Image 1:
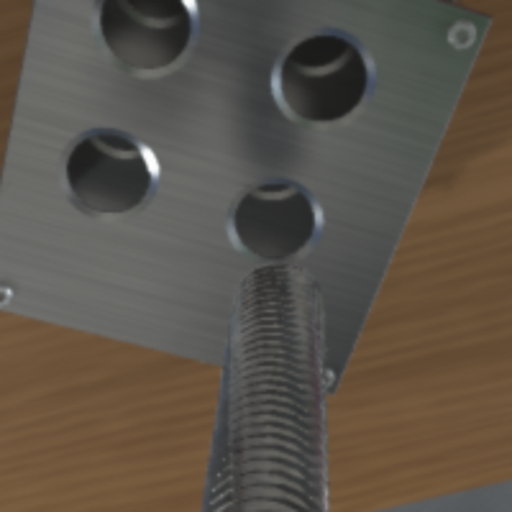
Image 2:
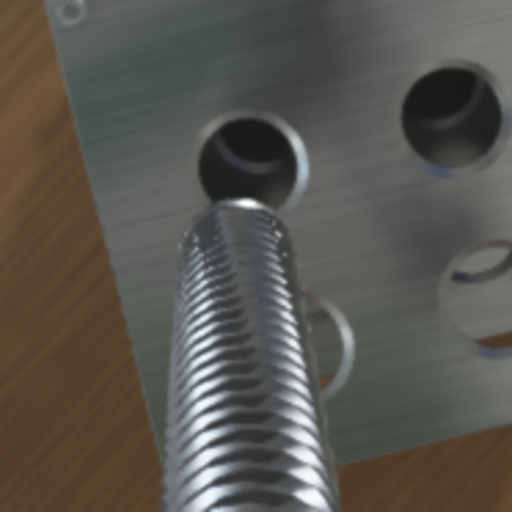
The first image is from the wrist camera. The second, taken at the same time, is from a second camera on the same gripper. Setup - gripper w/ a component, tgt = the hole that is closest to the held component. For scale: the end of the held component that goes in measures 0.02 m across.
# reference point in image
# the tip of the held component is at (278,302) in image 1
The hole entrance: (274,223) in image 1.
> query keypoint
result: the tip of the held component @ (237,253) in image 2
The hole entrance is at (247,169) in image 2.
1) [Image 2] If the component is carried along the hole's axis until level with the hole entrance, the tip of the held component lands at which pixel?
(253,178)

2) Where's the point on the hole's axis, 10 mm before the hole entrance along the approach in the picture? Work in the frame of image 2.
(244,183)

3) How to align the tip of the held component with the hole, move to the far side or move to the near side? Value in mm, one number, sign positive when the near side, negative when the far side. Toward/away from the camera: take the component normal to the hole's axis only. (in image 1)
-2.2

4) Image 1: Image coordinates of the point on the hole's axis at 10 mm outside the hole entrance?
(275,240)

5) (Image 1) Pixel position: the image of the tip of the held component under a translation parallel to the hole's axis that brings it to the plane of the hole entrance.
(274,215)

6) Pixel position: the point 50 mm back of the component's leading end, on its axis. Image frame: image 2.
(245,419)

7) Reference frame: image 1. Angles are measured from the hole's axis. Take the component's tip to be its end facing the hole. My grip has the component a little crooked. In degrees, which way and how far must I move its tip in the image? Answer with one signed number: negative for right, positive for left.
2.4°

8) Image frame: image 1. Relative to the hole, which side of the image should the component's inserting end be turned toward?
Left

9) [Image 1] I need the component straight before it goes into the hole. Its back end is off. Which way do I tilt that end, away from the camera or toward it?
Away from the camera.

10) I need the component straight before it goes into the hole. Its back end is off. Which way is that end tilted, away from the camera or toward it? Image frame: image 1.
Toward the camera.

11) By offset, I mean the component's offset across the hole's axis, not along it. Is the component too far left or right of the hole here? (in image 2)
right

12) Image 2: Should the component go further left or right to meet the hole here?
left

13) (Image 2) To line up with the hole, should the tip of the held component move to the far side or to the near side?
Near side

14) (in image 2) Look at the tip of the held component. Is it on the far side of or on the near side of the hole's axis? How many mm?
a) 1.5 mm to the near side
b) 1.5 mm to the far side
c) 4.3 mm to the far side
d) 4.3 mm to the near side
b
